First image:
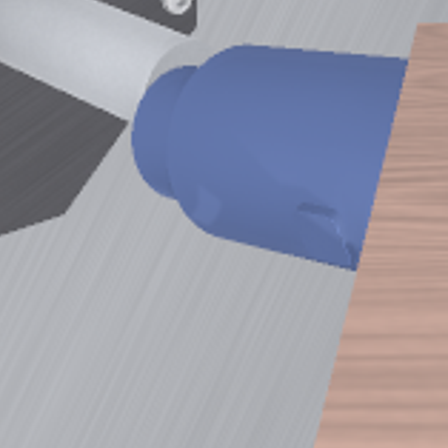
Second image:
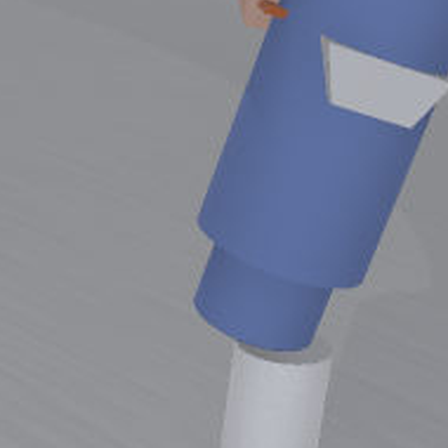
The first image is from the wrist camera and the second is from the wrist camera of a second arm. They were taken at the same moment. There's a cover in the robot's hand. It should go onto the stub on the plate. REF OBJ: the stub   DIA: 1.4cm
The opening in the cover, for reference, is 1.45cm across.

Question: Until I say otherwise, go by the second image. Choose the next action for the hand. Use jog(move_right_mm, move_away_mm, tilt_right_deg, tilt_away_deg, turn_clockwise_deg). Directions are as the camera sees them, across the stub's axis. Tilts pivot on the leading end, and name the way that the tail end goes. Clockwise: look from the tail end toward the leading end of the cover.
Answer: jog(5.0, -1.9, -13, -1, 0)
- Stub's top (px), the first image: (184, 90)
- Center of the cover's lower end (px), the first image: (185, 132)
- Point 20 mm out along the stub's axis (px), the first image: (291, 135)
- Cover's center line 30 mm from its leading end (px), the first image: (346, 159)
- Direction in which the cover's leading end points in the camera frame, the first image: [-0.74, -0.10, 0.66]
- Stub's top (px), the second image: (284, 343)
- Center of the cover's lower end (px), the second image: (252, 320)
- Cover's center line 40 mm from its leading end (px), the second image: (353, 64)
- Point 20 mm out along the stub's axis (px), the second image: (303, 211)
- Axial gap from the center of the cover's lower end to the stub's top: 2.0 mm
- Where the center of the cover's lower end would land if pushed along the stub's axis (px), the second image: (250, 334)
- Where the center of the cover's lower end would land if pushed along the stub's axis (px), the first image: (174, 128)

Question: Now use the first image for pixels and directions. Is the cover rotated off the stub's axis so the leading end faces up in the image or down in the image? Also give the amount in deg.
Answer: Down, 10°
